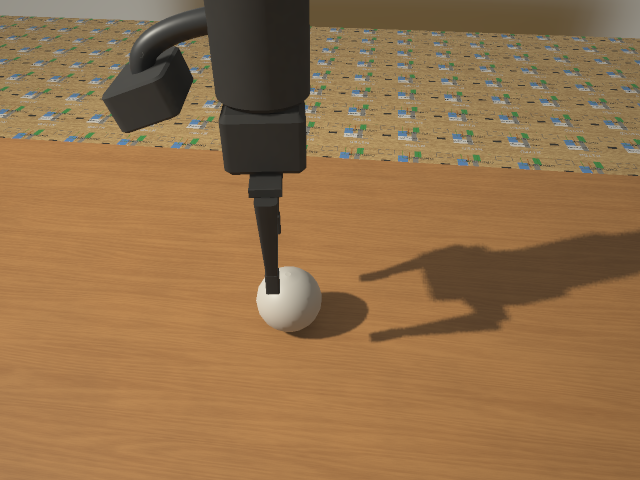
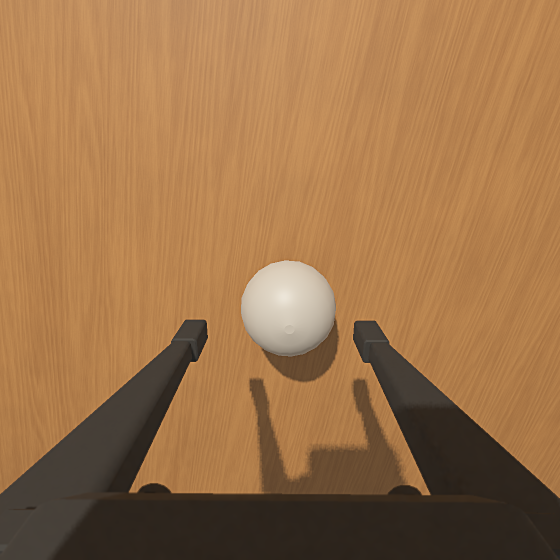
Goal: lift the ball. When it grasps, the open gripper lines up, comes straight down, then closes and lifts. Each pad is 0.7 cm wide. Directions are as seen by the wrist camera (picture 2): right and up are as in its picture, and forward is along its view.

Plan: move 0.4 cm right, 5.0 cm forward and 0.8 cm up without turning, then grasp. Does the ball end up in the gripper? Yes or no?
Yes

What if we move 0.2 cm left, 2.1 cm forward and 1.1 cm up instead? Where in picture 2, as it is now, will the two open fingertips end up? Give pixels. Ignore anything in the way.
[213, 298] and [339, 299]

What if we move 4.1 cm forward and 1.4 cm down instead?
[224, 344] and [335, 345]

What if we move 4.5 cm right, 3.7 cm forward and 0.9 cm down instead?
[308, 336] and [422, 336]

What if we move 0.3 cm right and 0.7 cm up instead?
[213, 313] and [359, 314]
